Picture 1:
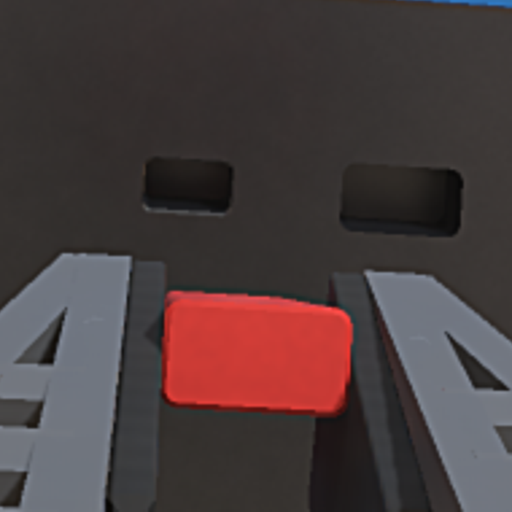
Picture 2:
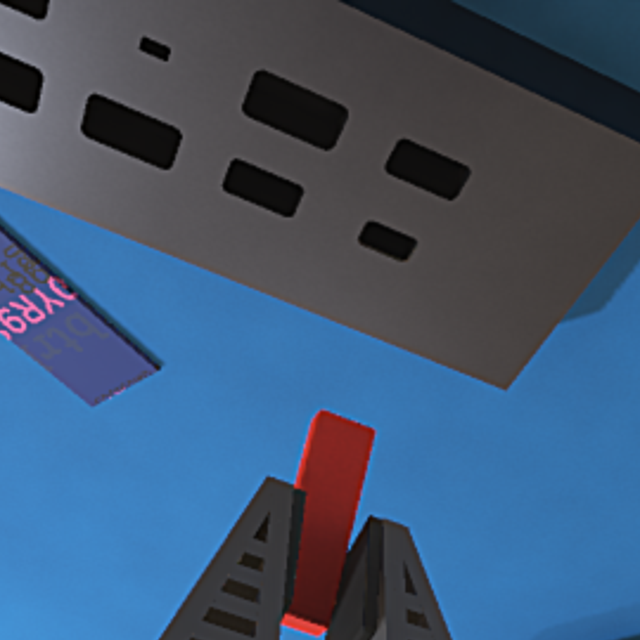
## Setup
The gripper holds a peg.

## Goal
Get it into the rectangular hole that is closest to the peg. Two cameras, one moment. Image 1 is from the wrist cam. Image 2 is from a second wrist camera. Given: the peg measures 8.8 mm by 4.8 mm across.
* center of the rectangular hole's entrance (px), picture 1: (188, 186)
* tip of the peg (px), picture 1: (223, 330)
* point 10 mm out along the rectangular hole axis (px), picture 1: (189, 204)
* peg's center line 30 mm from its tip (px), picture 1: (255, 356)
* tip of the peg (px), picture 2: (343, 425)
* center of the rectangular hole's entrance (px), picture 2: (387, 241)
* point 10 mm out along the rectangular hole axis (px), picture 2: (380, 280)
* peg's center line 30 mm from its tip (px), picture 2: (295, 616)
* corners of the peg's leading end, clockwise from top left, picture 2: (320, 407), (378, 429), (366, 442), (310, 421)
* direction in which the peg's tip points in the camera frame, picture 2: [0.21, -0.89, 0.39]
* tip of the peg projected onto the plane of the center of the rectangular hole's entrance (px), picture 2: (381, 227)
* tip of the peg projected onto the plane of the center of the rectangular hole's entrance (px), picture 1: (207, 208)

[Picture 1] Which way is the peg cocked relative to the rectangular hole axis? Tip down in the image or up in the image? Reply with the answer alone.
down

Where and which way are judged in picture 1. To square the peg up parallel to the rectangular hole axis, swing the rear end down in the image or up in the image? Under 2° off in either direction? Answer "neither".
down

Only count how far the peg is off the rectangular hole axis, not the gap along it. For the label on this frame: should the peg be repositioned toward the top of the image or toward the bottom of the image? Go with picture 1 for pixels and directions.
Top

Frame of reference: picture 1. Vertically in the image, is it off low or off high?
Low

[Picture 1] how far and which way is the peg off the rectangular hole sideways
2.0 mm right

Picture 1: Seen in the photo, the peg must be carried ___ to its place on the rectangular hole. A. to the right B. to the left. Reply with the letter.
B

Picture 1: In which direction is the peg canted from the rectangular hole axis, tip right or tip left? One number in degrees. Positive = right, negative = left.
-1

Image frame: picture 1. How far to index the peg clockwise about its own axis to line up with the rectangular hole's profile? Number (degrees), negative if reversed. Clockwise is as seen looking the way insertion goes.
0
